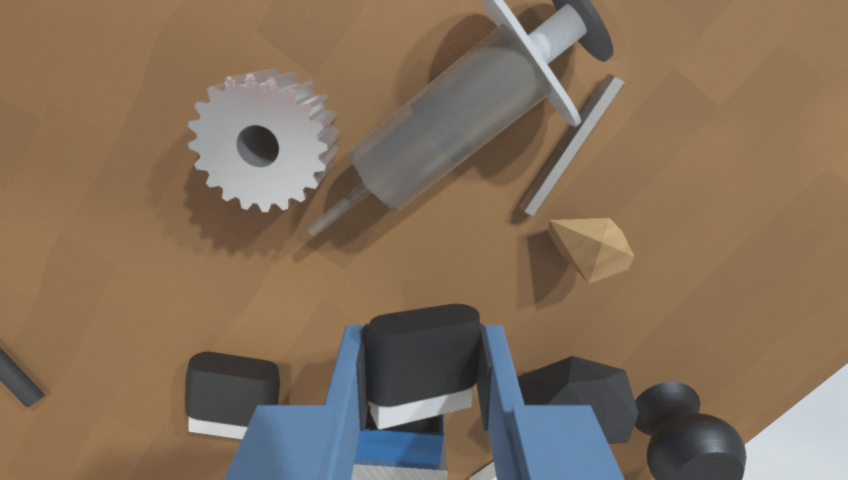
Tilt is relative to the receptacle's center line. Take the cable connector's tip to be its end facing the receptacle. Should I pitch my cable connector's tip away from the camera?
Yes.
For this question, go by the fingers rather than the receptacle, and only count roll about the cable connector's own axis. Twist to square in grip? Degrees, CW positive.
+22°
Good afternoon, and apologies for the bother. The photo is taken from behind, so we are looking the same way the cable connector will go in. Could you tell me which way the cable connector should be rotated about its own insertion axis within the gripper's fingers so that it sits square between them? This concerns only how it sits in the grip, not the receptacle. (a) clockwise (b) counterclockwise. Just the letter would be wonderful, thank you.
a
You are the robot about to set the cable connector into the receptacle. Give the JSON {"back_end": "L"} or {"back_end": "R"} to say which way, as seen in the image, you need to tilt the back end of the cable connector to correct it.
{"back_end": "R"}
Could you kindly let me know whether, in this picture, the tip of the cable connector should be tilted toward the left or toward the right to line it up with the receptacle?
The tip should be tilted toward the left.
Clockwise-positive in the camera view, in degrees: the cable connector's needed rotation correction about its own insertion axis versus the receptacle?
22°
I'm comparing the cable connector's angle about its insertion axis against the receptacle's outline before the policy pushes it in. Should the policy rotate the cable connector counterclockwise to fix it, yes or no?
No.
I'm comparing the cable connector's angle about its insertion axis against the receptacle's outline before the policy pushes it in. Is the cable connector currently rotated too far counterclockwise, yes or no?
Yes.
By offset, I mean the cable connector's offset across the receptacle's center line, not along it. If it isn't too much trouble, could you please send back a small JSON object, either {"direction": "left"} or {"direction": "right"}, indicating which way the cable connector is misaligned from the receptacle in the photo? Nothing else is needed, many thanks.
{"direction": "right"}
